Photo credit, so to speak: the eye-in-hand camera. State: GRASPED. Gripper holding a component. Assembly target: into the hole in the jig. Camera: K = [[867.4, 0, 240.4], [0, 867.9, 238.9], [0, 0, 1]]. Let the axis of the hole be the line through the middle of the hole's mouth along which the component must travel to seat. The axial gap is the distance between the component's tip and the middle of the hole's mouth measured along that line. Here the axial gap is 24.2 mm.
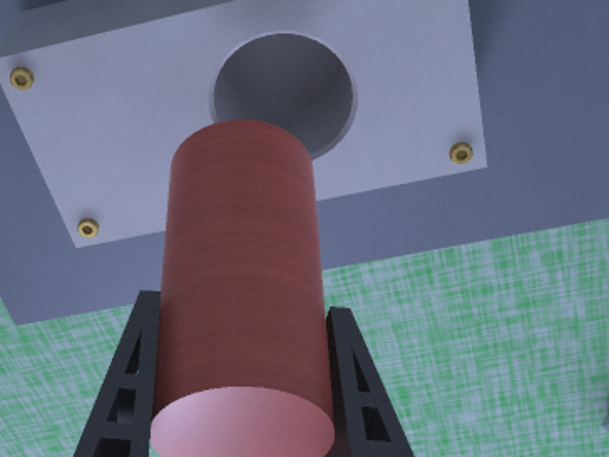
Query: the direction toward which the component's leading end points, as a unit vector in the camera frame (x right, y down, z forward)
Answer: [0.00, -0.74, 0.68]
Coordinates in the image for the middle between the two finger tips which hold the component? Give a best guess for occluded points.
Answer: (242, 315)
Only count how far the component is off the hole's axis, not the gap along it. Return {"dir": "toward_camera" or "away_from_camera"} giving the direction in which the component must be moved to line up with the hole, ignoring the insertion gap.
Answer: {"dir": "toward_camera"}
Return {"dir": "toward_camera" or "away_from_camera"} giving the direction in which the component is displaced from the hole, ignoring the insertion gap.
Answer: {"dir": "away_from_camera"}
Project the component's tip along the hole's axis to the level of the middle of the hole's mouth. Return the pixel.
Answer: (245, 118)
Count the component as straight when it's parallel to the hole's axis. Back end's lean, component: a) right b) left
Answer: a
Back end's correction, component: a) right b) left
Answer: b
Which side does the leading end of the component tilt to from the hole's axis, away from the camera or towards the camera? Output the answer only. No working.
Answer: Towards
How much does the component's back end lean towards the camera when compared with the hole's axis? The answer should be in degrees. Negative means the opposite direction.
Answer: -12
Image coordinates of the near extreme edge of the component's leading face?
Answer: (243, 119)
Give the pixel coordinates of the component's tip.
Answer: (241, 175)
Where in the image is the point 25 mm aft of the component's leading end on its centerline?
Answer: (241, 269)
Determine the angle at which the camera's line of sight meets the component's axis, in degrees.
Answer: 43
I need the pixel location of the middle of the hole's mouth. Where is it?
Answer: (282, 101)
